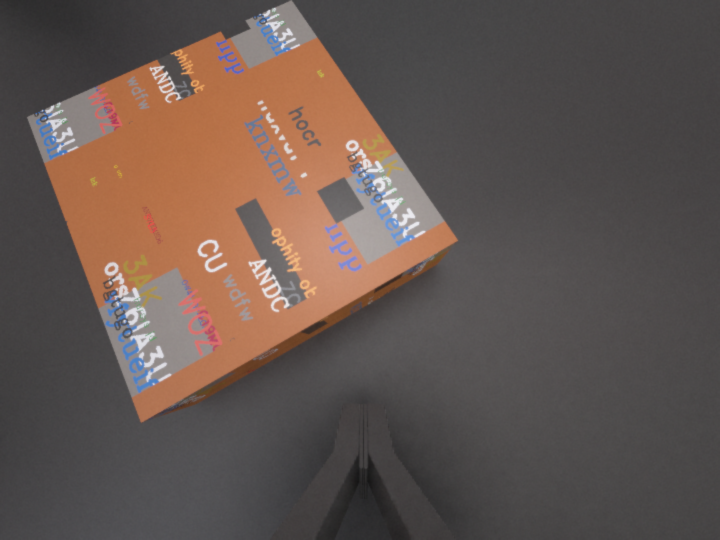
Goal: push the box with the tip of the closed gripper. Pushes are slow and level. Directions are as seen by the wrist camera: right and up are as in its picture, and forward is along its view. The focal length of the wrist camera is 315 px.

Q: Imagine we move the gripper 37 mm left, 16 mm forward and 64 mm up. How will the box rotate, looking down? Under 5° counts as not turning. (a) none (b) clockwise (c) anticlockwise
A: a
